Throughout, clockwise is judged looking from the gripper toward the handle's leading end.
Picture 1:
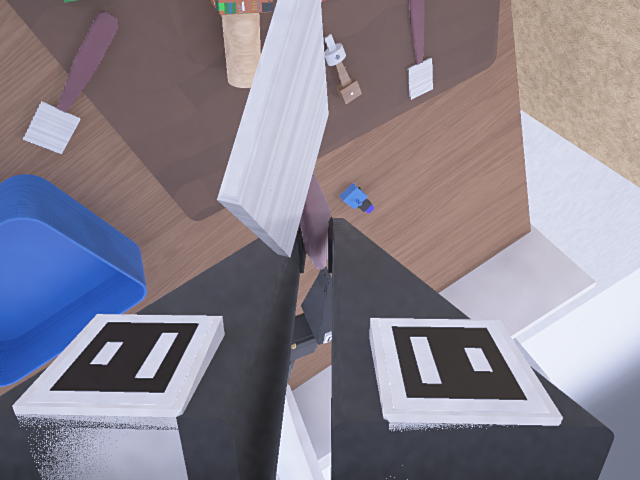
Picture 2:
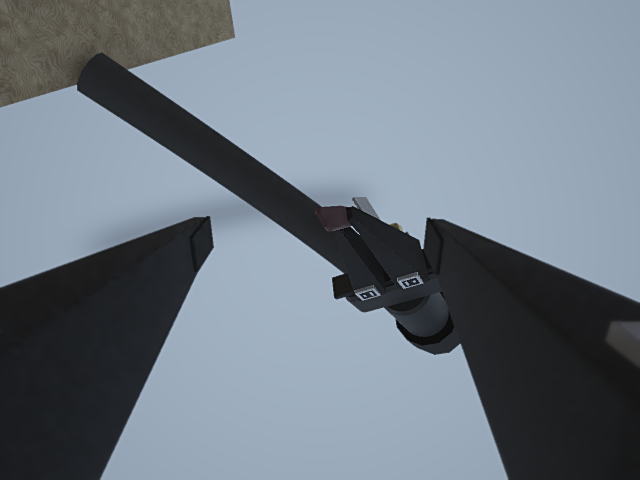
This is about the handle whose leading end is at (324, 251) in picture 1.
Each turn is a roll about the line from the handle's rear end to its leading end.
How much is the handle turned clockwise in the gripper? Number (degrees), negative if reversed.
14
